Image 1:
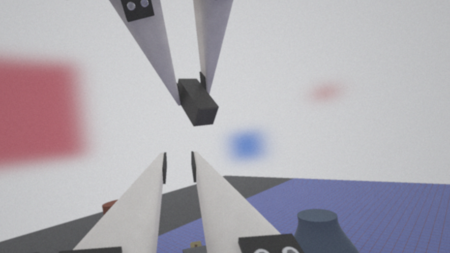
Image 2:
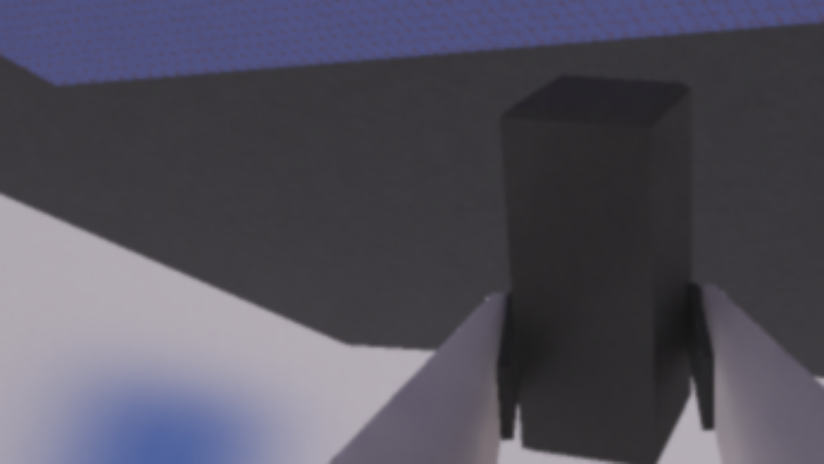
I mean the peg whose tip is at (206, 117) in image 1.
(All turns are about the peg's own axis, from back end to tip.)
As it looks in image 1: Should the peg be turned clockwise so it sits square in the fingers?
No
